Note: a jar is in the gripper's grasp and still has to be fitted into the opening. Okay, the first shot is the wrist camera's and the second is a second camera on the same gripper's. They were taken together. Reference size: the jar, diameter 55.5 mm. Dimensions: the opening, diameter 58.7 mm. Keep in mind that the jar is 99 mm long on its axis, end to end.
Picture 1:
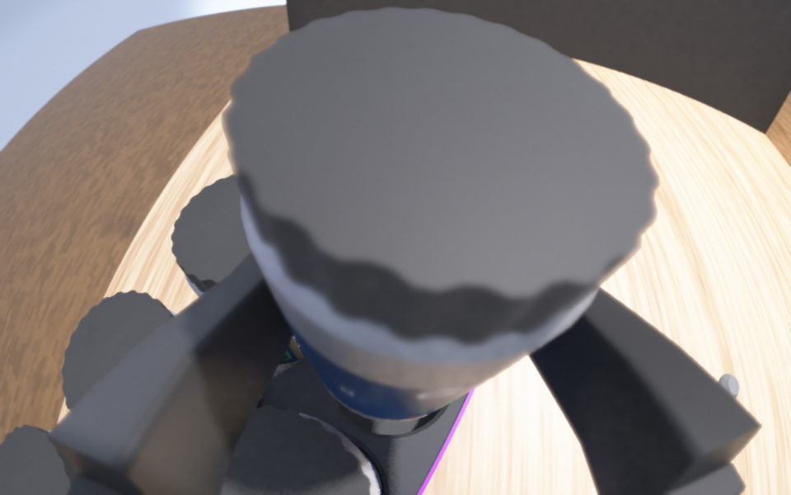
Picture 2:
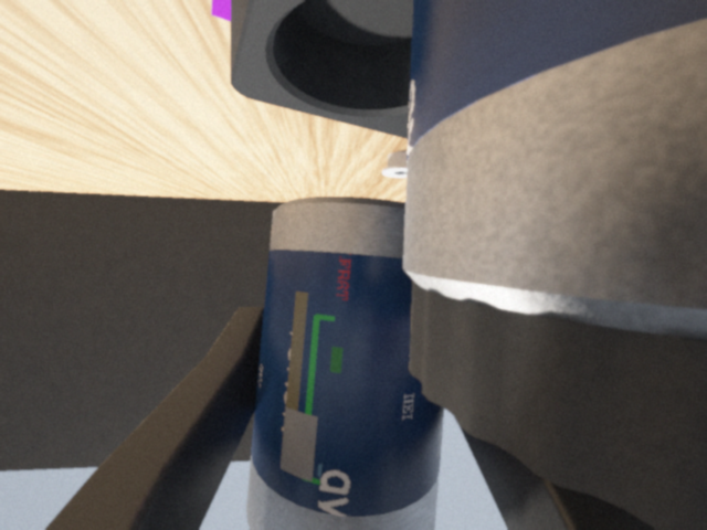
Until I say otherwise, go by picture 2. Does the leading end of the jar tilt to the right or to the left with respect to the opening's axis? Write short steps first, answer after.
Leading end at (365, 217)
50 mm back along its center line: (351, 378)
If it were straight, that would be at (360, 374)
The difference has a component of 8.1 px to the left
At about 3.17 px/mm, that's 8.1 / 3.17 = 2.6 mm
Its tail end leans asin(2.6 / 50) = 3° that way, so its leading end points to the right
Answer: Right
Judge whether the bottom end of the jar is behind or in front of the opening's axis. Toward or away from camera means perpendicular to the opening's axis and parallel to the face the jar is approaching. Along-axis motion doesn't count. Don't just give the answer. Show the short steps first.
Picture 2: leading end at (365, 217), opening at (369, 73)
Picture 1: leading end at (392, 344), opening at (390, 373)
Let g be the gap along the axis, d the offset away from picture 2's camera, and s the offset to the right in picture 2
s ≈ 0.1 mm
In picture 2 it looks 38.1 mm out along the axis: 0.87 g + 0.49 d = 38.1
In picture 1 it looks 10.3 mm out along the axis: 0.28 g + 0.96 d - 0.09 s = 10.3
Solving: g = 45.2 mm, d = -2.4 mm
Answer: In front
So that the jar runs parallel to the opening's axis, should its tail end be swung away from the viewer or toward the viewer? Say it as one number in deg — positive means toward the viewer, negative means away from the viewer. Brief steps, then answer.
If it were straight, the jar would be seen about 84° from end-on
It's seen about 80° from end-on
Its tail end leans 84 - 80 = 4° toward the viewer, so its leading end points away from the viewer
Answer: -4
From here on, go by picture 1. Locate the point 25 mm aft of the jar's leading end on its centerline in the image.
(399, 319)
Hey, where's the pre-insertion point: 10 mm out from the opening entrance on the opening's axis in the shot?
(390, 366)
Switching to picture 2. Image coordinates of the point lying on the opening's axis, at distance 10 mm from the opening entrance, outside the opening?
(368, 106)
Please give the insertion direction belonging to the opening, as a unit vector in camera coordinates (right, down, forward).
[0.03, -1.00, -0.06]
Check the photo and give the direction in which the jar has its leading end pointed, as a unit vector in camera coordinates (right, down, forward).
[0.08, -1.00, 0.02]
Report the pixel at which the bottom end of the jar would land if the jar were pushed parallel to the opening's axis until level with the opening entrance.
(370, 68)
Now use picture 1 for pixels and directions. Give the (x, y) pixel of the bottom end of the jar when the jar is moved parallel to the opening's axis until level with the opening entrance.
(390, 378)
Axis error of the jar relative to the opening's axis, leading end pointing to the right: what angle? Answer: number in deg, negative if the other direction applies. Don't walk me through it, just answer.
-3
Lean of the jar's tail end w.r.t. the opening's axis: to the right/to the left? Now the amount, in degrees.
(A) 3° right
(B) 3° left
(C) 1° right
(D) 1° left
A
